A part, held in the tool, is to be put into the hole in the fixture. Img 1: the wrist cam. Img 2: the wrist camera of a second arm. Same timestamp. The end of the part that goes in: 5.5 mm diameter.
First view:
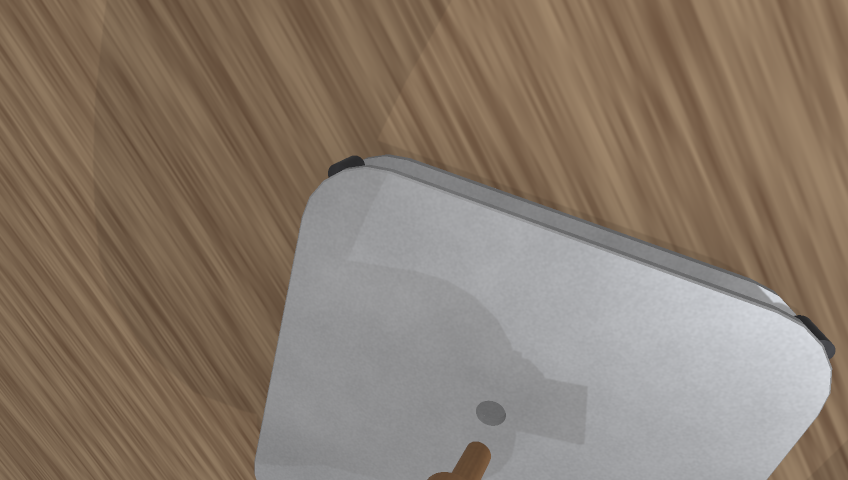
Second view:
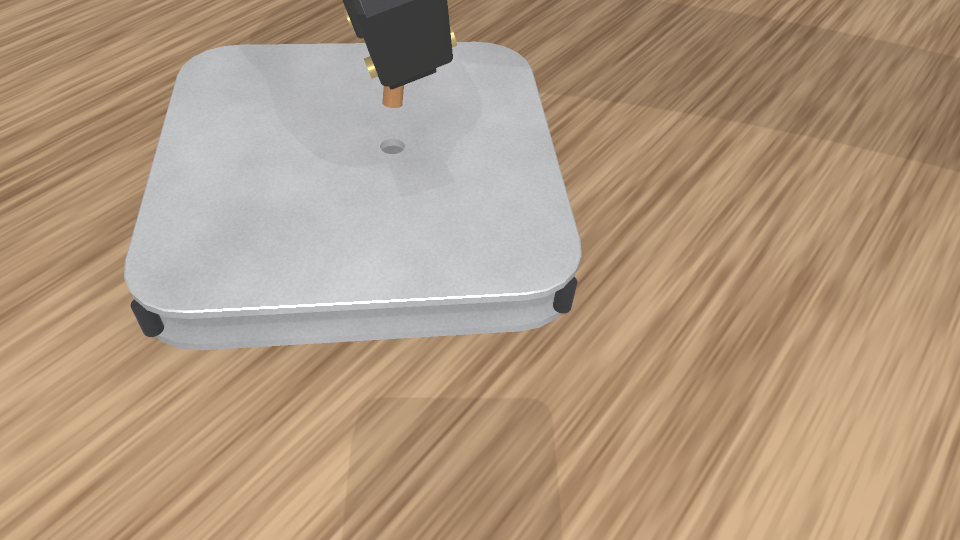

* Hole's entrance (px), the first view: (490, 413)
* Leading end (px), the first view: (478, 453)
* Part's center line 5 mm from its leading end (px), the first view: (471, 467)
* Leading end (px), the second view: (392, 103)
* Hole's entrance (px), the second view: (392, 146)
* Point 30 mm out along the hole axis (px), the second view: (388, 55)
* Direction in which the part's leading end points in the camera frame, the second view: [-0.15, 0.79, 0.59]
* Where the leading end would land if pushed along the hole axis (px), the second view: (394, 144)
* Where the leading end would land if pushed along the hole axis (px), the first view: (487, 410)
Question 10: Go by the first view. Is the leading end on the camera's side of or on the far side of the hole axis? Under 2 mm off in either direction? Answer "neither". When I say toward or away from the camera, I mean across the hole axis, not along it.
neither
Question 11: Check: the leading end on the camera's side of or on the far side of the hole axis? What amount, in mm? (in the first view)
Camera's side, 0.6 mm
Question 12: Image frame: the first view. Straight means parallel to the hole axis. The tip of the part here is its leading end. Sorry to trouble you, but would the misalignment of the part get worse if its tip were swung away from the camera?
Yes
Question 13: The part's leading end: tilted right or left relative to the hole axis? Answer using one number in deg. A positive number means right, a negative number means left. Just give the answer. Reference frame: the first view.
10
